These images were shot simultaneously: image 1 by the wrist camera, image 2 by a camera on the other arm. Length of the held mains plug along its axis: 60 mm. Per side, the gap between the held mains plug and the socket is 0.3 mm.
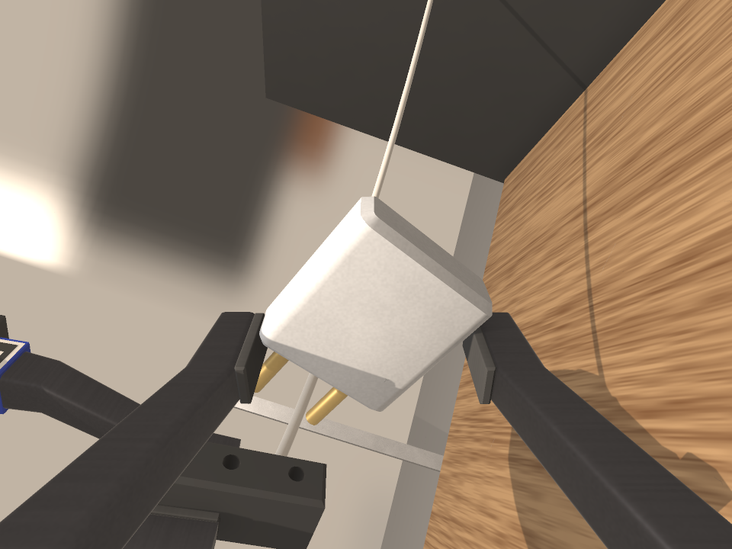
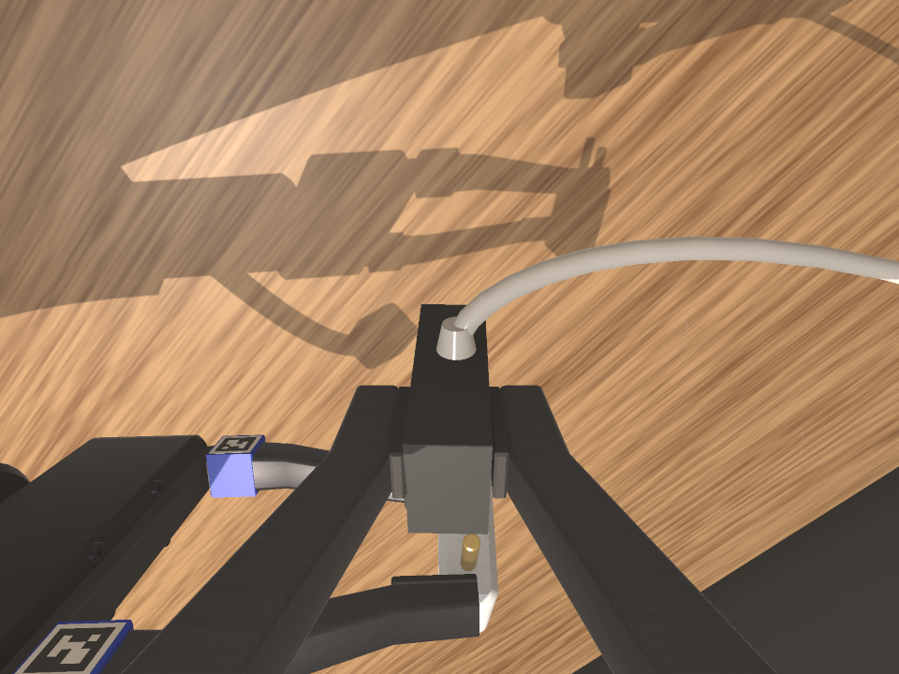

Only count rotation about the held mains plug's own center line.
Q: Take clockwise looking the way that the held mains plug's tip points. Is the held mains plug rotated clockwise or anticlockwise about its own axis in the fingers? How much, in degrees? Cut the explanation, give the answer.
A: 1° clockwise
